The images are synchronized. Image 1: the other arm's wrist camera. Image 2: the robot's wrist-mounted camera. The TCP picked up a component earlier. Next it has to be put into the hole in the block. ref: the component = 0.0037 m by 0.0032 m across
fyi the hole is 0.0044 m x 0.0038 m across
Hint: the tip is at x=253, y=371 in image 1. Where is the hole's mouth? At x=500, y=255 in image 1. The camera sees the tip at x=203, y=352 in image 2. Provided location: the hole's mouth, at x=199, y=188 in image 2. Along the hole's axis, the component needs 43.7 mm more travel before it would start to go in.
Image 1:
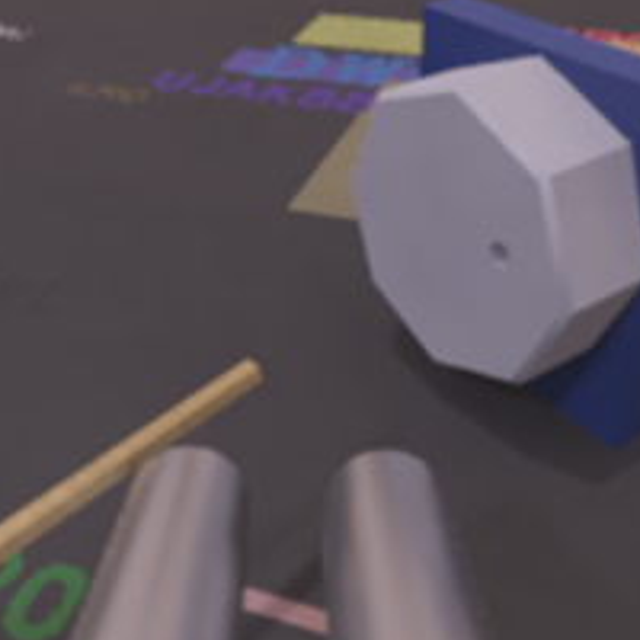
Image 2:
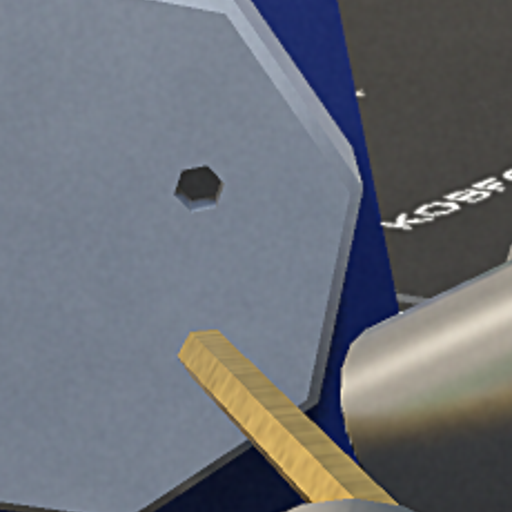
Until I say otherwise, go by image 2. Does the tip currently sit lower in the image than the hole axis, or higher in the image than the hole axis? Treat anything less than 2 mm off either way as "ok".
ok
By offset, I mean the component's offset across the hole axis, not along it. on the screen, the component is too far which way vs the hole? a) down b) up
a
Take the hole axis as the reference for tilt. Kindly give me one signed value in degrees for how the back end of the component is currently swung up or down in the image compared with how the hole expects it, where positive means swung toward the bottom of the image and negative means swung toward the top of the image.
-3°
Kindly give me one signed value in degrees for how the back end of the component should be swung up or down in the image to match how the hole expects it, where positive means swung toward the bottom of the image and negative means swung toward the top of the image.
+3°
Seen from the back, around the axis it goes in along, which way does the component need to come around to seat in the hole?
Counterclockwise
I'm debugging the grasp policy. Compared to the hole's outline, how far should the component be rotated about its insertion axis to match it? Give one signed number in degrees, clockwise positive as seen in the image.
-11°
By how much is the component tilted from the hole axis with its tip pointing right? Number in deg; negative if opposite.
-13
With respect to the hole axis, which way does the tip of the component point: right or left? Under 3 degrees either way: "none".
Left
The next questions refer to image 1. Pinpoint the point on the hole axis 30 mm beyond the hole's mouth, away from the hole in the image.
x=338, y=326
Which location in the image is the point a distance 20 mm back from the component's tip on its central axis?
x=130, y=454
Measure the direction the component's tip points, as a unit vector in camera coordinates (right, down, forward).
[0.67, -0.43, 0.60]
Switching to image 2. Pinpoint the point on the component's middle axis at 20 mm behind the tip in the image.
x=279, y=430
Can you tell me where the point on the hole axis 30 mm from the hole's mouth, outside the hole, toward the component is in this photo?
x=198, y=284
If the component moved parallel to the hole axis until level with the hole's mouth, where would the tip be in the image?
x=203, y=199
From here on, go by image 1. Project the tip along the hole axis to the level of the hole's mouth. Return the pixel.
x=500, y=261
